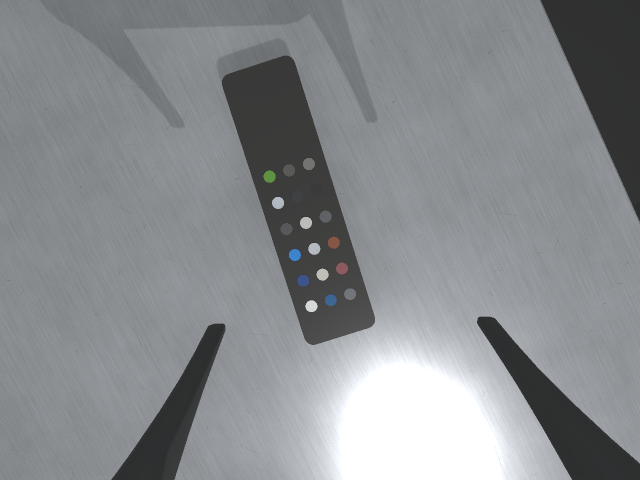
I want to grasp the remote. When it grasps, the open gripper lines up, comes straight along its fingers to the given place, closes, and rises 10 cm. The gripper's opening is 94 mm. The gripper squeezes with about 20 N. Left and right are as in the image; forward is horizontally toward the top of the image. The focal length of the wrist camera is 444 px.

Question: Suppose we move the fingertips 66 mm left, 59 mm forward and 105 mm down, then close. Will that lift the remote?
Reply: No
